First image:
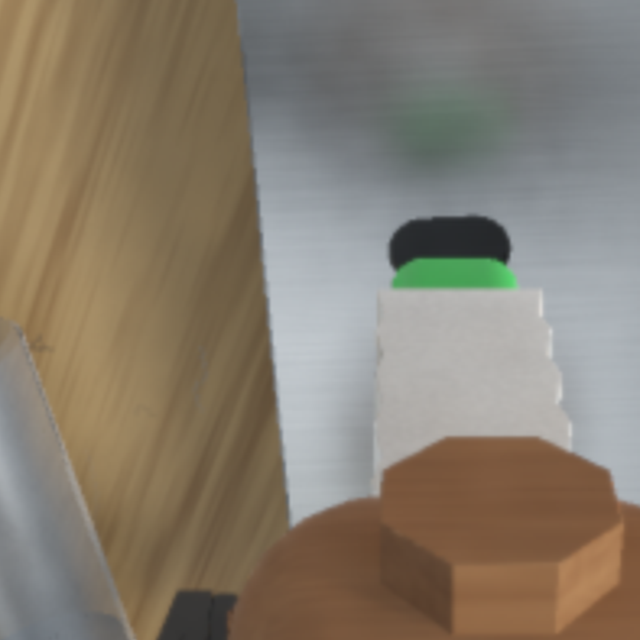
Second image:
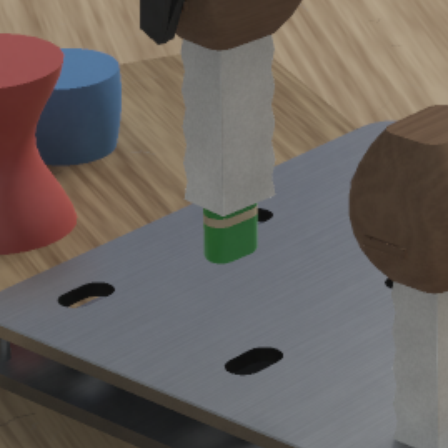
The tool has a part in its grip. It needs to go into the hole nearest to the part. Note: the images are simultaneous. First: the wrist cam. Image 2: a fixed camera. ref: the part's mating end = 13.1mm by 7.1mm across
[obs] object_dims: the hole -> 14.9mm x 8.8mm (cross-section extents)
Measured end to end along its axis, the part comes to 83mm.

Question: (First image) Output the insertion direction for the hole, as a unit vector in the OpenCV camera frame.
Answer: [0.01, -0.44, 0.90]
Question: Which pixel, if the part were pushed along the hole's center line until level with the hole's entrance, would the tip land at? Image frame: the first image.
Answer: [448, 208]
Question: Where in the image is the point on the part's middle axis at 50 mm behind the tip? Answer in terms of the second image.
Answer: [227, 35]
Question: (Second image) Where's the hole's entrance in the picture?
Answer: [253, 360]
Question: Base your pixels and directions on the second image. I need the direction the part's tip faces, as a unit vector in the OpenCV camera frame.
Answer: [-0.03, 0.86, 0.50]
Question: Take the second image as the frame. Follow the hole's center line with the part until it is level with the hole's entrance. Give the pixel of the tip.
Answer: [235, 353]
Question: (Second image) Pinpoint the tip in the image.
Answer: [230, 252]
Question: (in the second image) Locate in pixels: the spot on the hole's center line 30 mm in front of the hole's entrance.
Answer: [248, 236]
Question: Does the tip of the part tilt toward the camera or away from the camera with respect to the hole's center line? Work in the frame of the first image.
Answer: toward
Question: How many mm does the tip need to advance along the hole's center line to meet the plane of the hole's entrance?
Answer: 24.6 mm
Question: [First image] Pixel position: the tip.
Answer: [454, 287]
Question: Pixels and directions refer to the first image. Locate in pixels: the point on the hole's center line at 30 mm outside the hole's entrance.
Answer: [457, 357]
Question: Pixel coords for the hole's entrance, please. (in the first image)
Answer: [449, 250]
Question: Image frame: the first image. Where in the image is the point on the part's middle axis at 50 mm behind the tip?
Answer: [477, 574]
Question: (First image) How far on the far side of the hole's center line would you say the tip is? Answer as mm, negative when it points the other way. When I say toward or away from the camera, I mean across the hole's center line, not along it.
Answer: -5.5
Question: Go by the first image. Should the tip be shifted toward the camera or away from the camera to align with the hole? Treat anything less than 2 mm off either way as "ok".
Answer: away
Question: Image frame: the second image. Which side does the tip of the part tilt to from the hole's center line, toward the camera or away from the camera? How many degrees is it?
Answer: away, 1 degree
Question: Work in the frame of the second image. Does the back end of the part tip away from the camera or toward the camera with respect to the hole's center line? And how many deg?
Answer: toward, 1 degree
